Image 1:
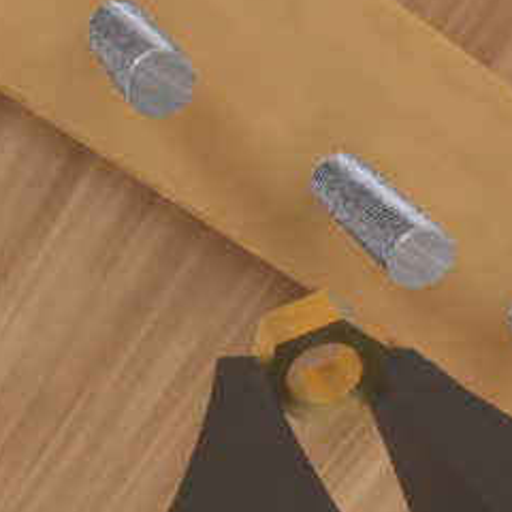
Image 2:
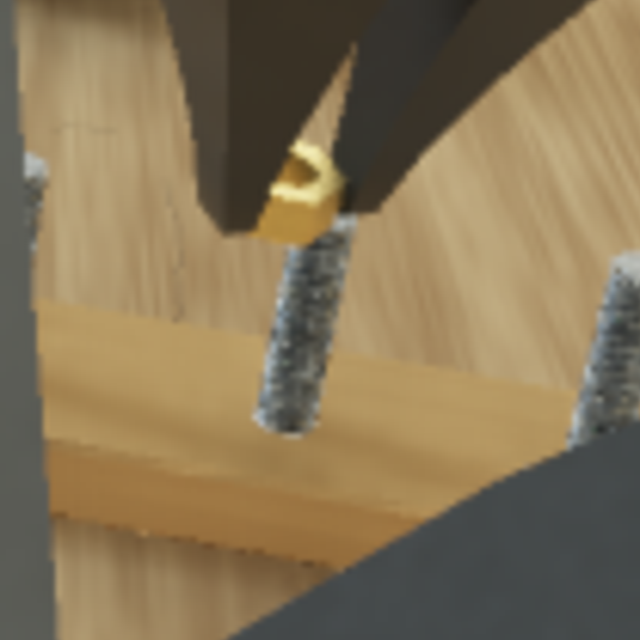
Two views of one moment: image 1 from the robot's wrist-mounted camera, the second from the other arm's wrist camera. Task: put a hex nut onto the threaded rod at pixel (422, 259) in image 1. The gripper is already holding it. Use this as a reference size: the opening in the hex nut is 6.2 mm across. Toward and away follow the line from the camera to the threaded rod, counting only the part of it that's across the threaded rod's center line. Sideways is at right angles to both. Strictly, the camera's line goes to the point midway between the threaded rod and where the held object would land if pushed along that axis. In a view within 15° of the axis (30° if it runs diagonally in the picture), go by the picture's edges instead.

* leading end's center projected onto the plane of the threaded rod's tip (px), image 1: [292, 321]
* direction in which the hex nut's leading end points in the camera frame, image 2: [-0.14, 0.86, 0.49]
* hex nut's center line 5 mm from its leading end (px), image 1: [324, 373]
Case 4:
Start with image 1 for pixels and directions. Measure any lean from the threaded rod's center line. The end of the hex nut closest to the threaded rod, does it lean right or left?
It leans right.
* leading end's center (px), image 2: [272, 214]
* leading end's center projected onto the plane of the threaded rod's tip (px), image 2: [264, 257]
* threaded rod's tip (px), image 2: [326, 214]
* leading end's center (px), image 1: [307, 342]
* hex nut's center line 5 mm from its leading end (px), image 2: [285, 168]
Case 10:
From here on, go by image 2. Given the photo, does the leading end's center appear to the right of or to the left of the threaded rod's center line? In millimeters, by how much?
left, 4.8 mm
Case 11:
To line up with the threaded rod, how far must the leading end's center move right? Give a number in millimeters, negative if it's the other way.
4.8
